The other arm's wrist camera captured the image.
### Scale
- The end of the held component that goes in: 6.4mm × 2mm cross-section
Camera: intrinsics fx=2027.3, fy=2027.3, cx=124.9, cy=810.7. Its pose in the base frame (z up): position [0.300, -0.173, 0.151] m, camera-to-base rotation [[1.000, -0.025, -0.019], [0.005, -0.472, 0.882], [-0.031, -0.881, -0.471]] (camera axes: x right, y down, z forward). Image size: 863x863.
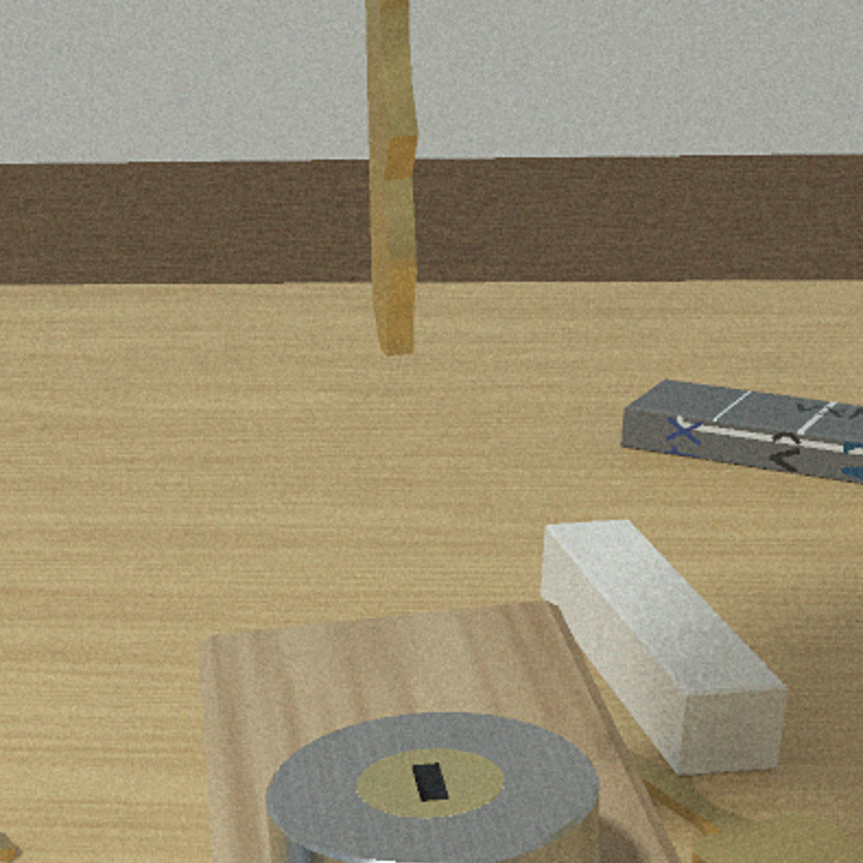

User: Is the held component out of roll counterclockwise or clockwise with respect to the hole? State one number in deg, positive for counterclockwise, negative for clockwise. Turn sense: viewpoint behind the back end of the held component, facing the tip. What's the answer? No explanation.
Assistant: 9
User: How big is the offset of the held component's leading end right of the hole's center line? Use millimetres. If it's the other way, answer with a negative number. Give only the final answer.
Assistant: -0.9
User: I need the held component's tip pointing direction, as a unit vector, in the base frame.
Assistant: [0.05, -0.01, -1.00]
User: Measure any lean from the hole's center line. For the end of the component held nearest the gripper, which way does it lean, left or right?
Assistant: right
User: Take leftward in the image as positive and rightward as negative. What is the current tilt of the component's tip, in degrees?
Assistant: 2°
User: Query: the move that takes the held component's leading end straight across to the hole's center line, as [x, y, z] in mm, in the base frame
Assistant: [1.1, 2.5, 0.1]
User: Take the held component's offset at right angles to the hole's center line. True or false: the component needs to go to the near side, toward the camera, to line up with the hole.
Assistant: False
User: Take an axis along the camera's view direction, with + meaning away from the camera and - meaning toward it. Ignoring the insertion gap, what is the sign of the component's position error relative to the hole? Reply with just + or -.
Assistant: -
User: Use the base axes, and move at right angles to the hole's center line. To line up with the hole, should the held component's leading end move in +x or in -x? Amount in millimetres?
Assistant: 1.1 mm +x
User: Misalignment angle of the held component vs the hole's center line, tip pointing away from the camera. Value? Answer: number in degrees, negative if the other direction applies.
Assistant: -1
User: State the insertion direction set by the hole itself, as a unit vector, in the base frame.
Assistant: [0.08, 0.00, -1.00]
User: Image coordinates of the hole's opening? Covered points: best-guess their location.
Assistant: (430, 782)
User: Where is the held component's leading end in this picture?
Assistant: (397, 351)
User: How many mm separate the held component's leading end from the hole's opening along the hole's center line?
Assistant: 37.8 mm
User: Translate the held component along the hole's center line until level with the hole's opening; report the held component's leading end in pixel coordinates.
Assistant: (420, 797)
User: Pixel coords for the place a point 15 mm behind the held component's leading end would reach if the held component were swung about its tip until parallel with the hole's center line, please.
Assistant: (386, 144)
